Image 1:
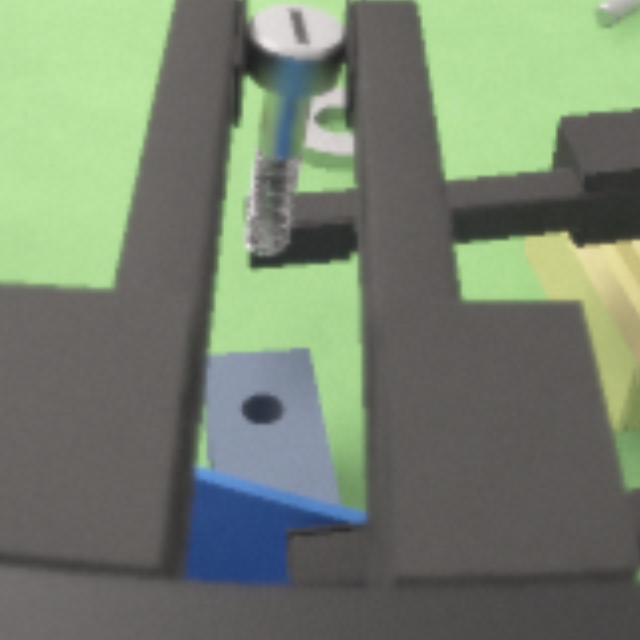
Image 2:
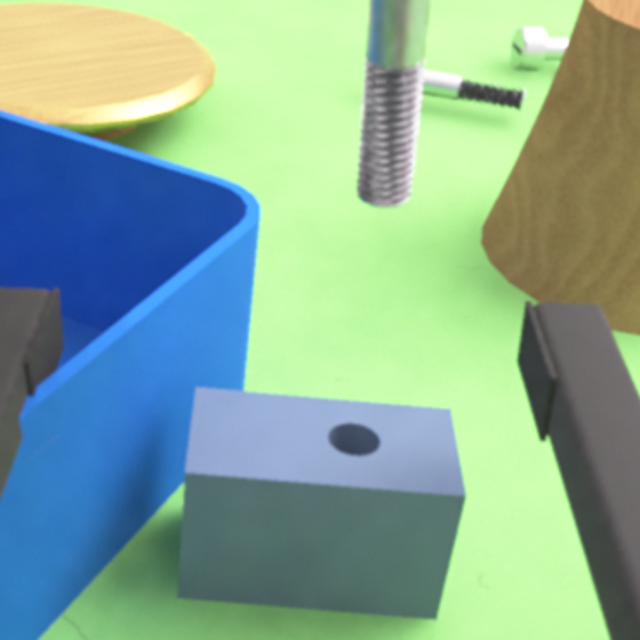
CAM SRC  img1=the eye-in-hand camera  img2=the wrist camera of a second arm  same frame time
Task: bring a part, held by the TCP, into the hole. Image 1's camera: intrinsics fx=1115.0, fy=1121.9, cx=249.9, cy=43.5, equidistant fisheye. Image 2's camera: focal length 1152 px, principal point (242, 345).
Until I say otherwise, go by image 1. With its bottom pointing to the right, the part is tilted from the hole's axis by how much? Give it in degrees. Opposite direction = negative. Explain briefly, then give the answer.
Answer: Bottom at (265, 242)
30 mm back along its center line: (287, 100)
If it were straight, that would be at (267, 93)
The difference has a component of 19.8 px to the right
At about 6.28 px/mm, that's 19.8 / 6.28 = 3.2 mm
Its rear end leans asin(3.2 / 30) = 6° that way, so its bottom points to the left
So: -6

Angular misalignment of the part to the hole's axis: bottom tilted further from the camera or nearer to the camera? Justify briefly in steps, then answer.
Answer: If it were straight, the part would be seen about 52° from end-on
It's seen about 49° from end-on
Its rear end leans 52 - 49 = 3° nearer to the camera, so its bottom points further from the camera
So: further

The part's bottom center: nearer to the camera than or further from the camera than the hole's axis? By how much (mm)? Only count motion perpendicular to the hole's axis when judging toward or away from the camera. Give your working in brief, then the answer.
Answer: Image 1: bottom at (265, 242), hole at (262, 409)
Image 2: bottom at (383, 194), hole at (354, 439)
Let g be the gap along the axis, d the offset away from image 1's camera, and s the offset to the right in image 1
s ≈ -0.2 mm
In image 1 it looks 29.0 mm out along the axis: 0.69 g + 0.73 d = 29.0
In image 2 it looks -1.5 mm across the axis (right is positive): 1.0 d + 0.02 s = -1.5
Solving: g = 43.6 mm, d = -1.5 mm
So: nearer, 1.5 mm

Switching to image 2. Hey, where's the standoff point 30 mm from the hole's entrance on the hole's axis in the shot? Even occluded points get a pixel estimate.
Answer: (380, 280)

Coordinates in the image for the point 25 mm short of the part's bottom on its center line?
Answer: (397, 26)

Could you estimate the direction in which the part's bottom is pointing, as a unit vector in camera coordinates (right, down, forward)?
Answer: [0.01, 0.77, 0.63]

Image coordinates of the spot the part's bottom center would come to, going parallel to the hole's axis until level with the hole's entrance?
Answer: (345, 437)

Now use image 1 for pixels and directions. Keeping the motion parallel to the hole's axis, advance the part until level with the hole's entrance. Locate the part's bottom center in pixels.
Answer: (261, 414)
